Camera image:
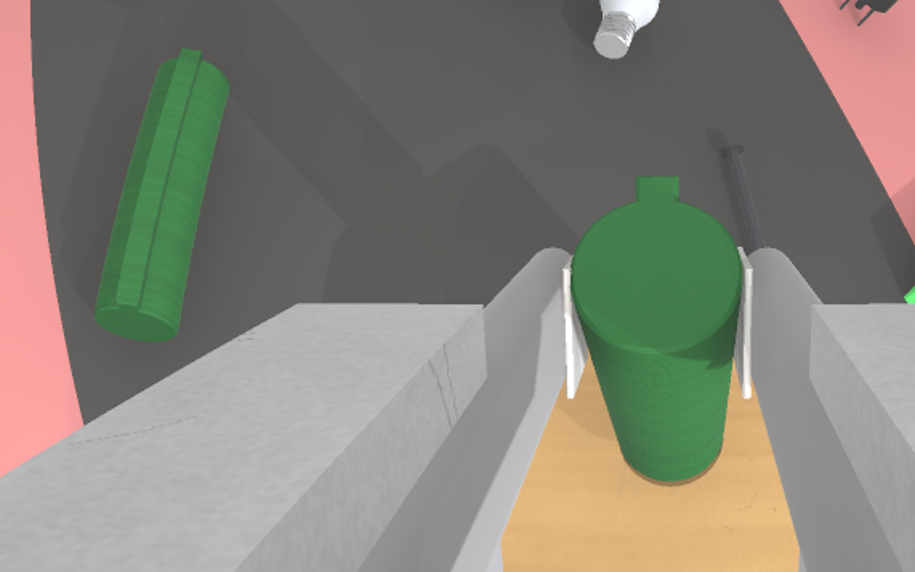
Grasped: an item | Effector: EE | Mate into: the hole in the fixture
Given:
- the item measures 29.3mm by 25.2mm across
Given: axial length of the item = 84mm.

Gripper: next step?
It's lined up and straight, so guide it straight in.

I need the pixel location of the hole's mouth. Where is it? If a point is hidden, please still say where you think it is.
(670, 435)

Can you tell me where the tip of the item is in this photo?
(670, 430)

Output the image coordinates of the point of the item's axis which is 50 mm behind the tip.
(663, 354)

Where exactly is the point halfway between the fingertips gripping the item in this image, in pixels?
(660, 302)

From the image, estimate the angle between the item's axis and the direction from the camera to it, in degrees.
16°

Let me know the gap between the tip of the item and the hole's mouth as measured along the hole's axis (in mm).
4.7 mm

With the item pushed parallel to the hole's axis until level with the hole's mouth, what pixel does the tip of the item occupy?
(670, 435)
